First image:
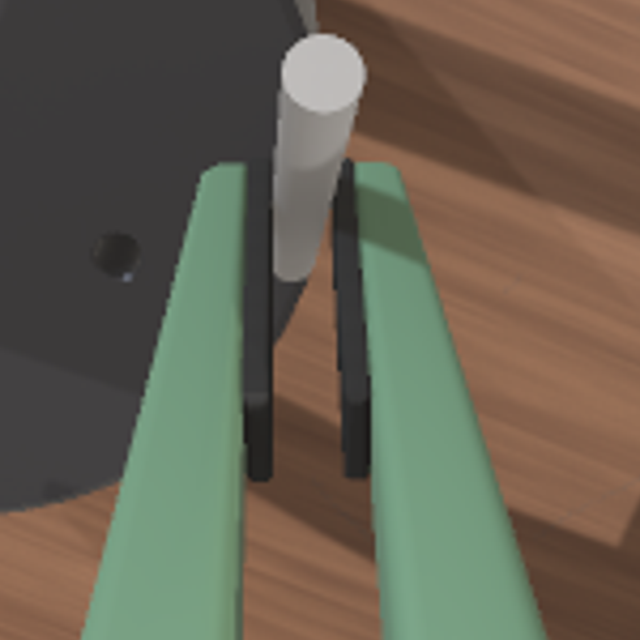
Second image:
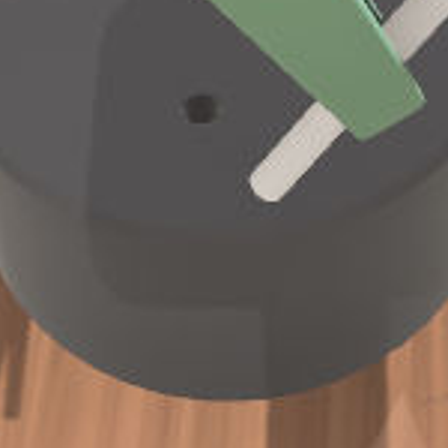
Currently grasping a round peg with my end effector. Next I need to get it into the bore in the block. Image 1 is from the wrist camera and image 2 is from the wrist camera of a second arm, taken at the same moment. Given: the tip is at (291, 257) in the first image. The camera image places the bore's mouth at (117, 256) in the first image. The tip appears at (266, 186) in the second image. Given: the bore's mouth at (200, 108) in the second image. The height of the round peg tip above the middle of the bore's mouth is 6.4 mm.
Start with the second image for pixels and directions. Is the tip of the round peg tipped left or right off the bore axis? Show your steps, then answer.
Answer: Tip at (266, 186)
30 mm back along its center line: (413, 22)
If it were straight, that would be at (260, 30)
The difference has a component of 157.4 px right
At about 9.63 px/mm, that's 157.4 / 9.63 = 16.3 mm
Its tail end leans asin(16.3 / 30) = 33° that way, so its tip points left
Final answer: Left
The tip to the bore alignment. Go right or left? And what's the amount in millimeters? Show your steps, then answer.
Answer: Tip at (266, 186), bore at (200, 108)
Gap along the axis ≈ 6.4 mm
Pushed straight in, it lands at (267, 214)
Its miss has a component of 59.4 px right
Scale that way ≈ 8.27 px/mm
Offset = 59.4 / 8.27 = 7.2 mm
Final answer: Left, 7.2 mm
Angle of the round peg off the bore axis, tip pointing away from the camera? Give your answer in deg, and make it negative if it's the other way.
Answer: -8
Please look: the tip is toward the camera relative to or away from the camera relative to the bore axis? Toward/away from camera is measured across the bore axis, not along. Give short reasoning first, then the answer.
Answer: The second image: tip at (266, 186), bore at (200, 108)
The first image: tip at (291, 257), bore at (117, 256)
Let g be the gap along the axis, d the offset away from the second image's camera, and s the offset to the right in the second image
s ≈ 7.2 mm
In the second image it looks -9.5 mm out along the axis: 0.56 g + 0.83 d - 0.03 s = -9.5
In the first image it looks 15.0 mm across the axis (right is positive): -1.0 d - 0.07 s = 15.0
Solving: g = 6.4 mm, d = -15.5 mm
Final answer: Toward
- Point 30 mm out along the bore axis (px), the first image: (59, 421)
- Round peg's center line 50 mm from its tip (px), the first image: (322, 78)
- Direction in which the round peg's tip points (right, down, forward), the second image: [-0.54, 0.65, 0.53]
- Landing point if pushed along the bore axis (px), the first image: (291, 231)
